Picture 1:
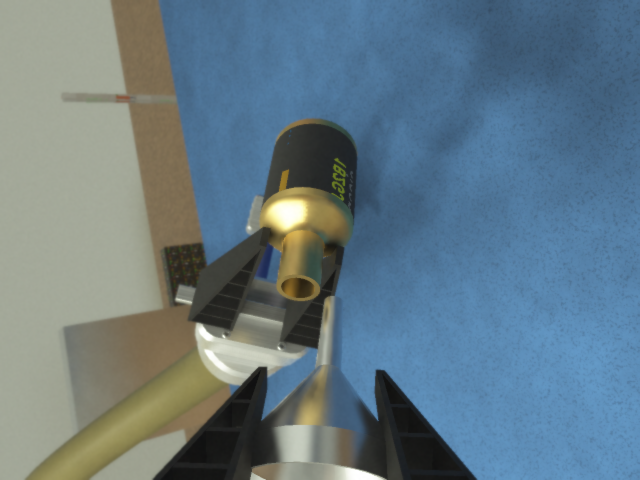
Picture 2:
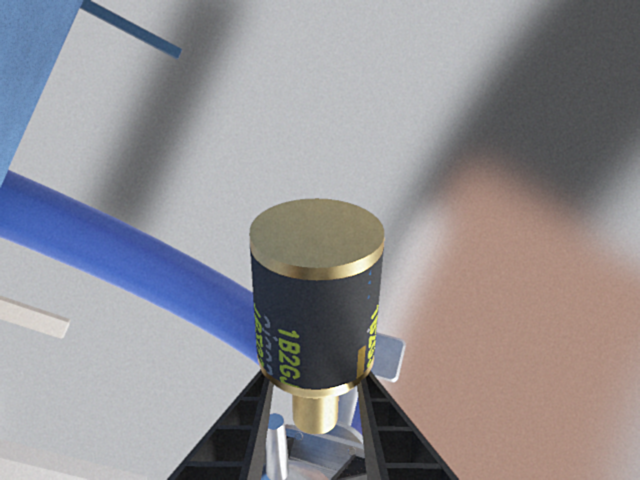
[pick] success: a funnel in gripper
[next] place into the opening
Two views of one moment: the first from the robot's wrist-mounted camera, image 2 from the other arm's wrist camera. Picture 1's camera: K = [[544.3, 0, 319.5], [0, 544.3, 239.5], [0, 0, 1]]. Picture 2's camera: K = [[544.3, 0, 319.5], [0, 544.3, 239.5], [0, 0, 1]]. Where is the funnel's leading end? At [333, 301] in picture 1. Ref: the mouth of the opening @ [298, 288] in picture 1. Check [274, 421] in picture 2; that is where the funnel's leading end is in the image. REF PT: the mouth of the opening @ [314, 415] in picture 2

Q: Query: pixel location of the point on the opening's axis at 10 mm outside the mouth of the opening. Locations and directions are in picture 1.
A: [295, 310]
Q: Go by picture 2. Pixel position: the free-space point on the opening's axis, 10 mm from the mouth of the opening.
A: [314, 433]
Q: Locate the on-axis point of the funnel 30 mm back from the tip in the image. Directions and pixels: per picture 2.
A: [277, 470]
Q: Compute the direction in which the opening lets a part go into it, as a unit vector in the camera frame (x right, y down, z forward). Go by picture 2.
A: [0.01, -0.85, -0.53]
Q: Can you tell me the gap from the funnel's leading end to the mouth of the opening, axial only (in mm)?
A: 0.7 mm
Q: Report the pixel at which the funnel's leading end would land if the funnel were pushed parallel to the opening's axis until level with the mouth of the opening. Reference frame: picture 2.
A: [274, 419]
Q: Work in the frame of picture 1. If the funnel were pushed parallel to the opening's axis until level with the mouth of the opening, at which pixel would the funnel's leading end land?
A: [333, 300]
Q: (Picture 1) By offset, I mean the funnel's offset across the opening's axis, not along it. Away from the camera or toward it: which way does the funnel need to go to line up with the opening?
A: toward
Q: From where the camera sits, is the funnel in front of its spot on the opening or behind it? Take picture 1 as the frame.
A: behind
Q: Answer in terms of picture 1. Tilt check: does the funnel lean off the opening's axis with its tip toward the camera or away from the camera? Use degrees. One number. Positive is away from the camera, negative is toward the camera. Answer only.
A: 2
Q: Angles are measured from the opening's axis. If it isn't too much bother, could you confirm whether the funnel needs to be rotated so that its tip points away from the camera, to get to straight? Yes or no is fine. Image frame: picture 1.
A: No
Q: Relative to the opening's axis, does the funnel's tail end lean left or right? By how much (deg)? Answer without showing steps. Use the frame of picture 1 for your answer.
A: 0°
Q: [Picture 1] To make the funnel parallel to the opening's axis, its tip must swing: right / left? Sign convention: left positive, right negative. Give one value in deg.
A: 0
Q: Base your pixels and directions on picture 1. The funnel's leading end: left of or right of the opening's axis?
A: Right
